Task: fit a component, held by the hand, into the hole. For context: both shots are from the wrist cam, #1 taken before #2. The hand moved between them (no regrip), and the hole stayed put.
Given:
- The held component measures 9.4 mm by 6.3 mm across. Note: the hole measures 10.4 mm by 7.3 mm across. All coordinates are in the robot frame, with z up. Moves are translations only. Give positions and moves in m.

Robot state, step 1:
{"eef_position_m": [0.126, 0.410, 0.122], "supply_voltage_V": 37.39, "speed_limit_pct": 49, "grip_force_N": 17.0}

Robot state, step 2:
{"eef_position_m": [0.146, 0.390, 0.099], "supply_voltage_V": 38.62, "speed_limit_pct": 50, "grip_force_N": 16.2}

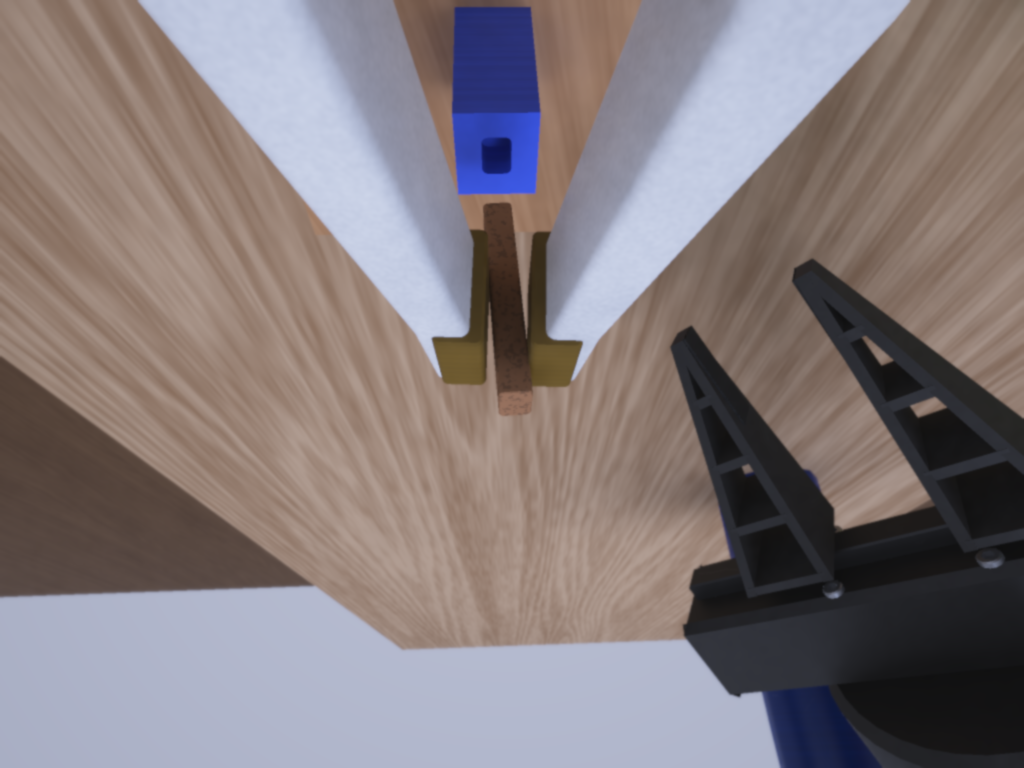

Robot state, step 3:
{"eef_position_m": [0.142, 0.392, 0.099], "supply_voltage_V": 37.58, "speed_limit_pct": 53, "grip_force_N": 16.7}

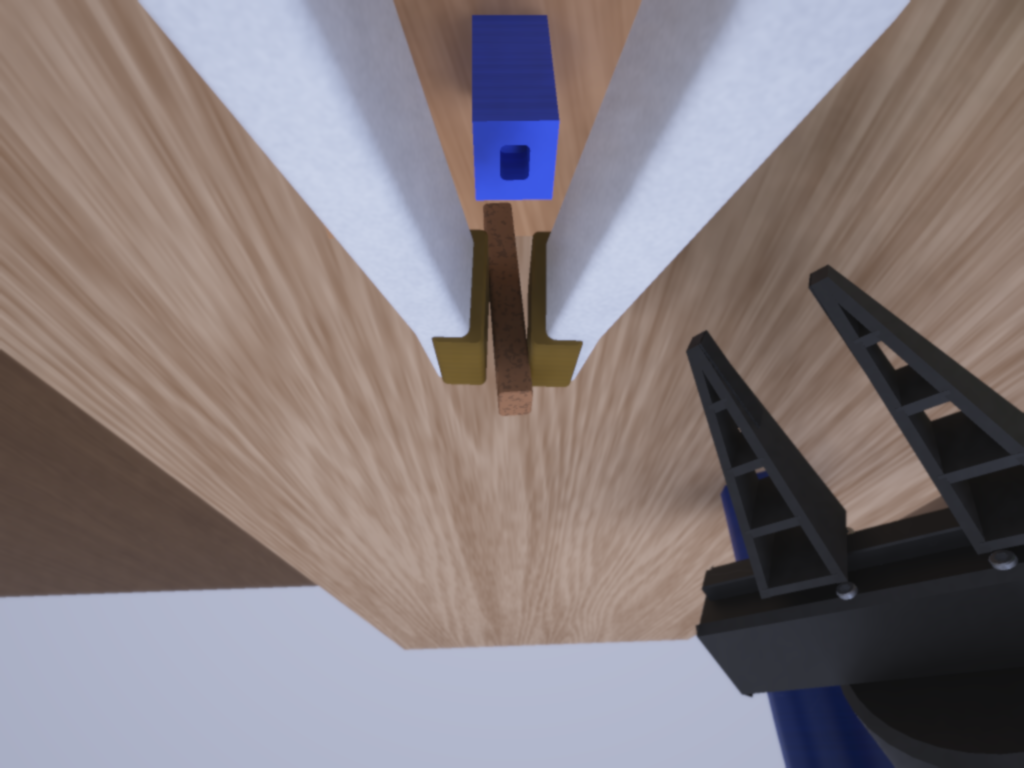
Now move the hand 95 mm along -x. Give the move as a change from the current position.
[-0.095, 0.000, 0.000]
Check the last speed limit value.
53%
